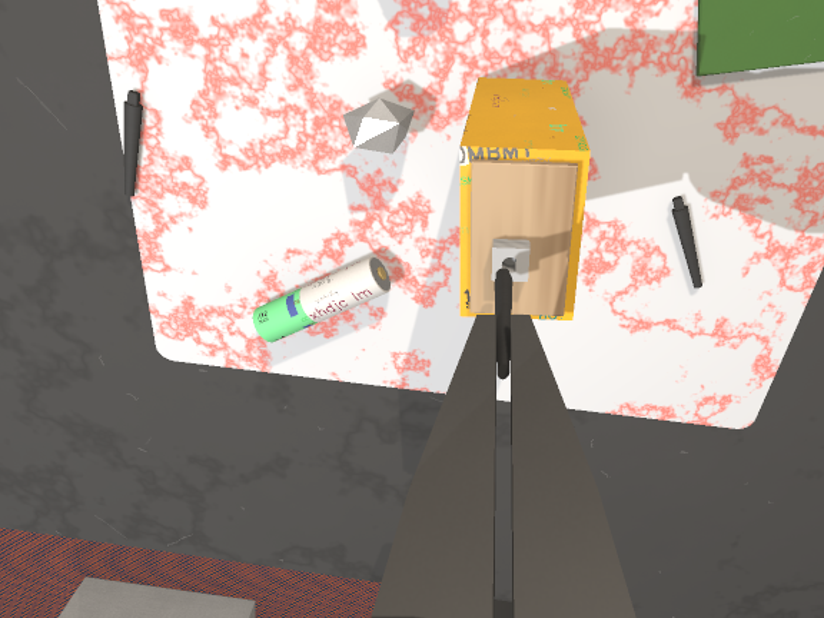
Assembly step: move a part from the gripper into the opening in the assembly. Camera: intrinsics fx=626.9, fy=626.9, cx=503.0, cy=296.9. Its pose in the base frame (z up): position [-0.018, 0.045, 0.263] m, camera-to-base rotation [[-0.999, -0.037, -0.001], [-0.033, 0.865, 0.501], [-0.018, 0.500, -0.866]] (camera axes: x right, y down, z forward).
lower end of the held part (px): [503, 274]
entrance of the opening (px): [510, 265]
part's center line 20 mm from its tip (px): [503, 310]
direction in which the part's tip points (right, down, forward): [0.00, -0.47, 0.88]
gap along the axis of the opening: 0.0040 m
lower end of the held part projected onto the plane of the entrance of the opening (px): [503, 268]
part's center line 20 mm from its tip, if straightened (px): [502, 312]
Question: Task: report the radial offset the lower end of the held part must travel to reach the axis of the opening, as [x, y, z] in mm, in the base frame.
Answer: [-1.9, -1.1, 0.0]
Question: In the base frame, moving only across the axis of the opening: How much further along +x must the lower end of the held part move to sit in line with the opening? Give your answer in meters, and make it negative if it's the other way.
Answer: -0.0019
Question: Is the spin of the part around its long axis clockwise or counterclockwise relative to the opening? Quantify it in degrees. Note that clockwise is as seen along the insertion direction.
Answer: clockwise, 6 degrees
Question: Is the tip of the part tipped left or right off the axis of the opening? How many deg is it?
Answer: left, 1 degree
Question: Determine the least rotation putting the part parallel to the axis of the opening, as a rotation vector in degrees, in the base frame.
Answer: [-2, 1, 0]
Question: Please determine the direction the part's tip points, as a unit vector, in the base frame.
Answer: [0.02, 0.03, -1.00]
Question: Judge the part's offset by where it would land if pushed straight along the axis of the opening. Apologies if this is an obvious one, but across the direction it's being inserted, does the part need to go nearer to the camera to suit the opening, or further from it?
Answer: nearer
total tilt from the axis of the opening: 2 degrees
